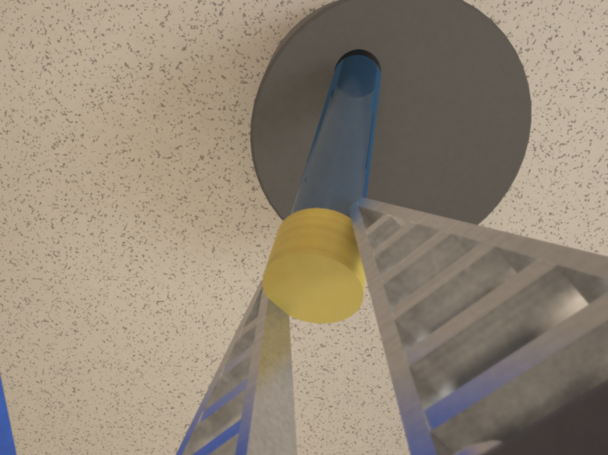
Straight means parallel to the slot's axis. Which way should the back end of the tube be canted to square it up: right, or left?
It should be canted right.
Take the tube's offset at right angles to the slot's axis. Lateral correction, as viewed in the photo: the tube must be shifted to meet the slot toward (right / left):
Right
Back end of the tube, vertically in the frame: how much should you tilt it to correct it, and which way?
17°, up
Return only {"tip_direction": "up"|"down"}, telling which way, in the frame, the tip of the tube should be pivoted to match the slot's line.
{"tip_direction": "down"}
